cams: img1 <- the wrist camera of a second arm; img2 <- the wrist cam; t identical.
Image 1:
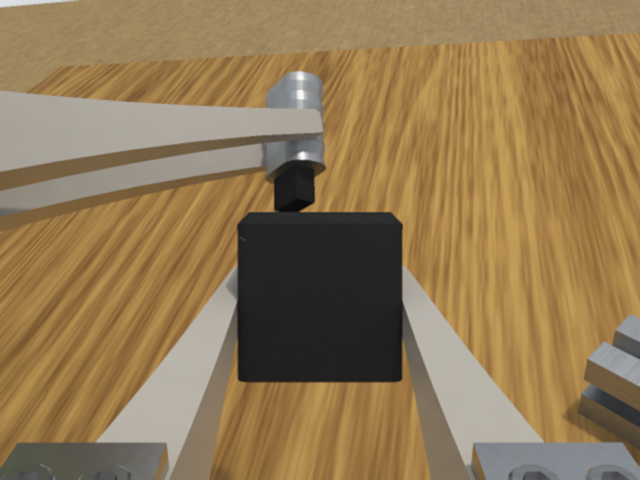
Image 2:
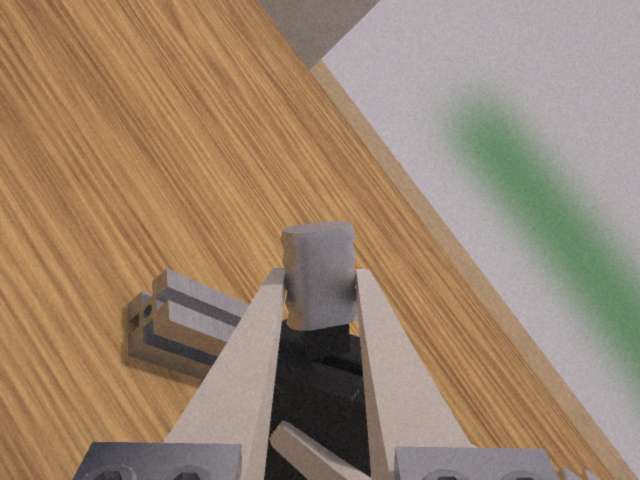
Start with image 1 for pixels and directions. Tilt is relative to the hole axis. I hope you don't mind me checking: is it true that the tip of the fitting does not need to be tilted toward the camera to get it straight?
Yes
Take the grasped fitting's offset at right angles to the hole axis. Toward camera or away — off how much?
4.6 mm away from the camera.
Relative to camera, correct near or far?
Near
